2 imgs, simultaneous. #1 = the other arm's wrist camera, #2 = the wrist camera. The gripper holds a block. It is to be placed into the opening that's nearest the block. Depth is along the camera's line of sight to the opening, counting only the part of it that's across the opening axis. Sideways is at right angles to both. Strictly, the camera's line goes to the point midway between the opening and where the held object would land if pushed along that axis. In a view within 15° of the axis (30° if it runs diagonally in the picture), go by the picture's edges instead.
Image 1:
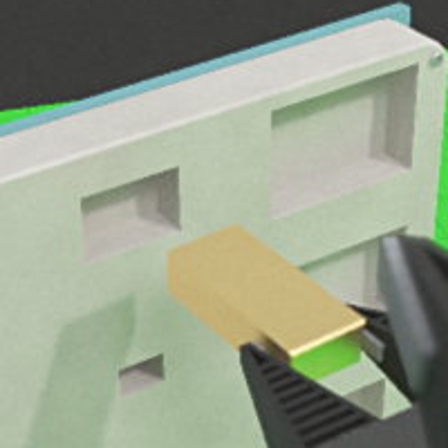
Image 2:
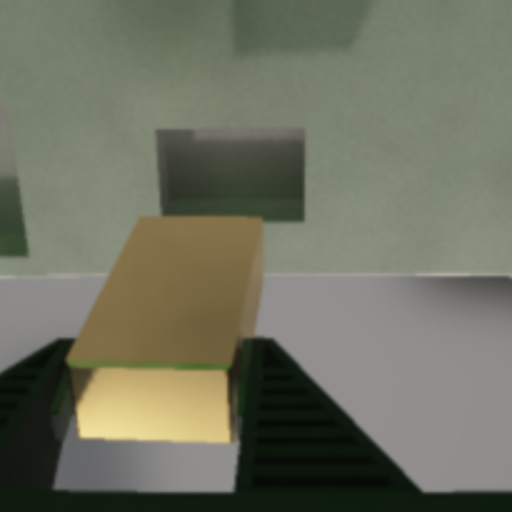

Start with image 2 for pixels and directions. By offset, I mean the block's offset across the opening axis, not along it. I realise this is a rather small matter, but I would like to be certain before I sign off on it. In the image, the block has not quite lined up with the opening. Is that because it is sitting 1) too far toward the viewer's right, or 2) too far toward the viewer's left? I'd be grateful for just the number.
2

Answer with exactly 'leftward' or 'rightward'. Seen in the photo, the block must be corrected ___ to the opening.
rightward

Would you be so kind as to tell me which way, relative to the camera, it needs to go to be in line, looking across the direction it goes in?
Toward the camera

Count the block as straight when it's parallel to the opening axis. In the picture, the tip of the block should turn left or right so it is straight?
left
